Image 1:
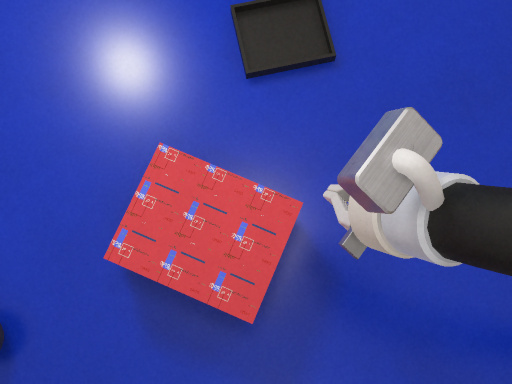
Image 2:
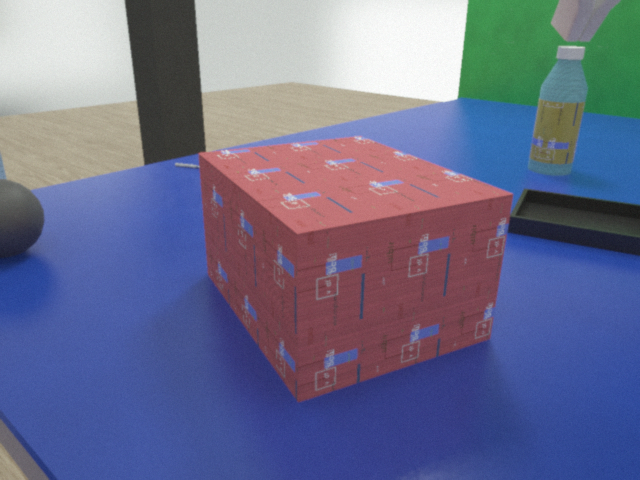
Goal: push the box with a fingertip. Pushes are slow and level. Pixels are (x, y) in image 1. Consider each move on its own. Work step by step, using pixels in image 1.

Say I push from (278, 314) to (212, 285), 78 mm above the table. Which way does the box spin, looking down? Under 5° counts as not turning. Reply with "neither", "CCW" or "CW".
Center of mass: (208, 236)
Looking along the push, its line passes 48 mm left of the center of mass.
Pushing on the left turns it clockwise.
Answer: CW

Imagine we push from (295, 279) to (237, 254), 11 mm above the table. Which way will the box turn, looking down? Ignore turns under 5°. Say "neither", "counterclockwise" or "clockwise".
Center of mass: (208, 236)
Looking along the push, its line passes 2 mm left of the center of mass.
That leaves almost no lever to turn it.
Answer: neither

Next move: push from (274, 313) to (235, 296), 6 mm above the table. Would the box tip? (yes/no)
Center of mass: (208, 236)
The push is 6 mm up, and the edge of the base is 91 mm past the center of mass.
Tipping takes table friction over about 15.2, and most tables have less.
Answer: no
